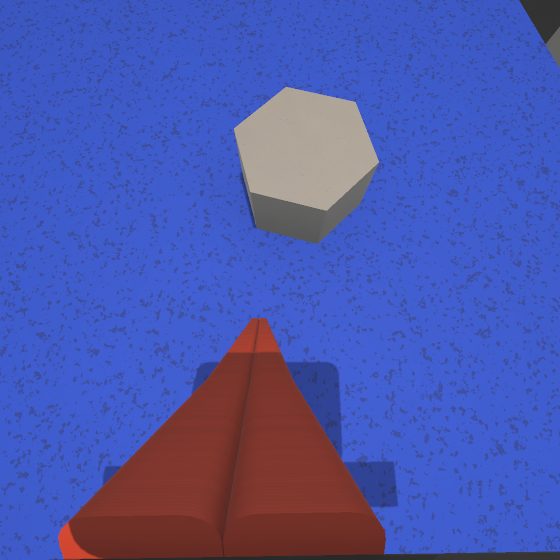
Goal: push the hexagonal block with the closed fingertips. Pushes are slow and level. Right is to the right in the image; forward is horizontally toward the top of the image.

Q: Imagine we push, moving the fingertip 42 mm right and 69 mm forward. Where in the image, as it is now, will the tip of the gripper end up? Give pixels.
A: [345, 190]

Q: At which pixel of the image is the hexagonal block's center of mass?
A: [302, 169]

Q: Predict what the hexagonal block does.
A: It slides, and turns counterclockwise by about 40° (seen from above).
